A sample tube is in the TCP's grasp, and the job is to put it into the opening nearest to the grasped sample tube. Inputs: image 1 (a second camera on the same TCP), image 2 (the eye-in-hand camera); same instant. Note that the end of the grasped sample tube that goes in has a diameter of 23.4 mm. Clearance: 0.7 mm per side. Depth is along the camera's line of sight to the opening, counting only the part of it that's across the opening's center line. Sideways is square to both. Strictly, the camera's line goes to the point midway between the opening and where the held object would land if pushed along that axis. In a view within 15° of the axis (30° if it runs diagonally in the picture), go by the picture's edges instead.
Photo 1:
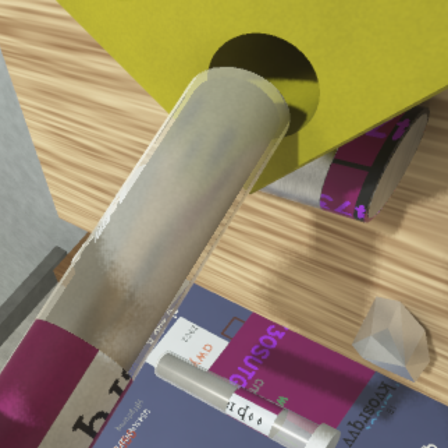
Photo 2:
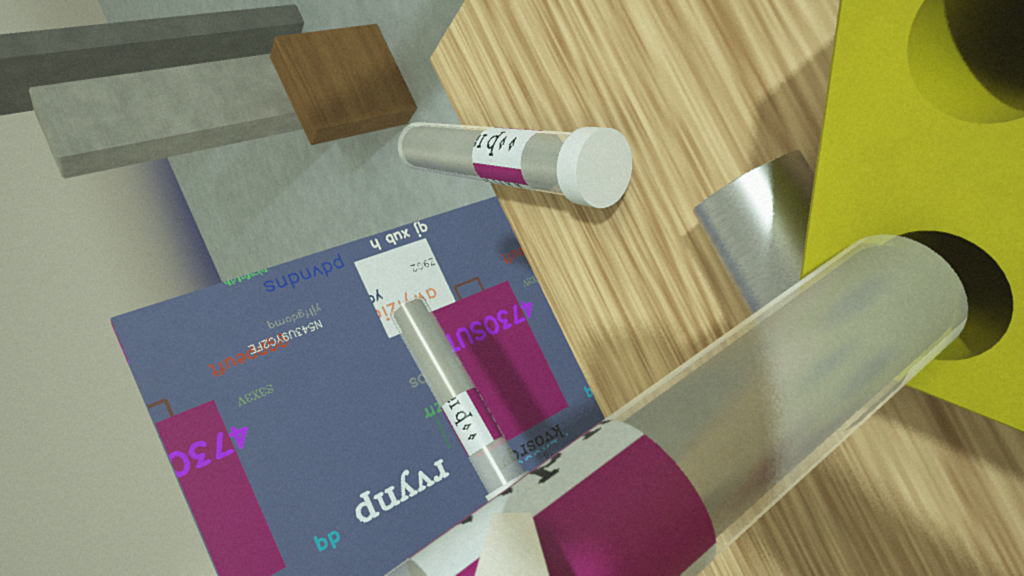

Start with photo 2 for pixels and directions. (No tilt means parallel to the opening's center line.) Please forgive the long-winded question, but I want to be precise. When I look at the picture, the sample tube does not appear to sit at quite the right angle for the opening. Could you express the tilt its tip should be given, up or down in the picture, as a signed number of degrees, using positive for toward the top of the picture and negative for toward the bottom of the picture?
-2.4°
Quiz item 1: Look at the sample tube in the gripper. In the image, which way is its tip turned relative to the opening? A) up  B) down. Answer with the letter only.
A
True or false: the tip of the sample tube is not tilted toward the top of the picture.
False
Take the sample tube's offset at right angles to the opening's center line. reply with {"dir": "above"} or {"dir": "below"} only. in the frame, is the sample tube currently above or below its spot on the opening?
{"dir": "above"}
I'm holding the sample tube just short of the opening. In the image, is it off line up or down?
up
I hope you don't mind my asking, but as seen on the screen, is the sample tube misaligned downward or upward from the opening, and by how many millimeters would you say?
Upward, 4 mm
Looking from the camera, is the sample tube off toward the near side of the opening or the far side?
Far side
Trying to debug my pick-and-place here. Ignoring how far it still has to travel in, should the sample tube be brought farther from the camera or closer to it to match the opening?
Closer
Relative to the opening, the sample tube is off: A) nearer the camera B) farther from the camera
B
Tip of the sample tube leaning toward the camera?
Yes
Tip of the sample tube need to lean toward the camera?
No
